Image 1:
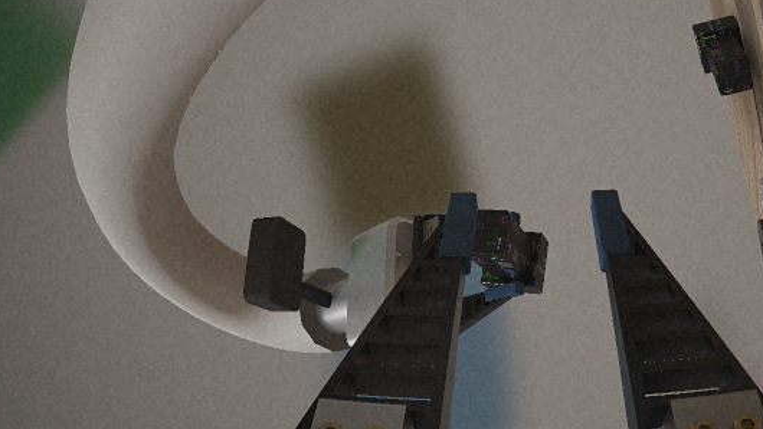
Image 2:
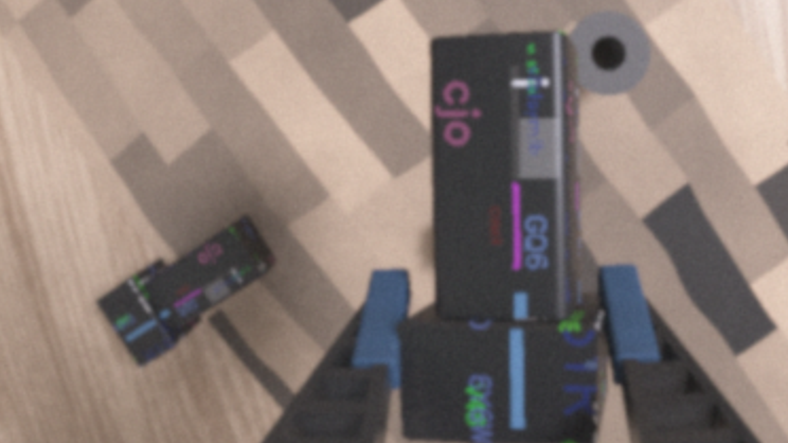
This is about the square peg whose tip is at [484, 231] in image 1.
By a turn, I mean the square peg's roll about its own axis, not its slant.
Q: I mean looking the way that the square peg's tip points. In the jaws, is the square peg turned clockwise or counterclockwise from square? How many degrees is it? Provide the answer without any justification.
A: counterclockwise, 11°
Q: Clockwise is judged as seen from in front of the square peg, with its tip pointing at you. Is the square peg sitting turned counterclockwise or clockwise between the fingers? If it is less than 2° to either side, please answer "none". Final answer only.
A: clockwise
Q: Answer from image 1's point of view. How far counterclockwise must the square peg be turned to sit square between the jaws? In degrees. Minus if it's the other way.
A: +11
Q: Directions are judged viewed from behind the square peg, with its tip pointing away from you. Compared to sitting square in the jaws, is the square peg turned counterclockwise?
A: yes
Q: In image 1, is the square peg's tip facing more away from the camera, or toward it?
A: toward
